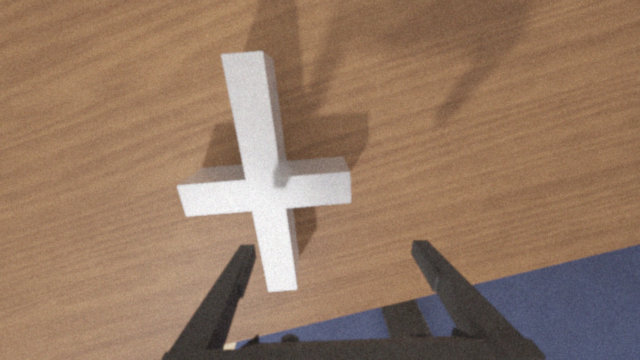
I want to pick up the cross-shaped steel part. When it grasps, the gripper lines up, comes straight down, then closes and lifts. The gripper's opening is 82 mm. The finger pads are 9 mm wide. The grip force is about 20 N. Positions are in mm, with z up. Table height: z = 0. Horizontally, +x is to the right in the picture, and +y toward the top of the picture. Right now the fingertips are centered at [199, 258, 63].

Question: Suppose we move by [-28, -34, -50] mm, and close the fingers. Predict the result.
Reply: It swings in the fingers, since they grip too far from its center of mass.
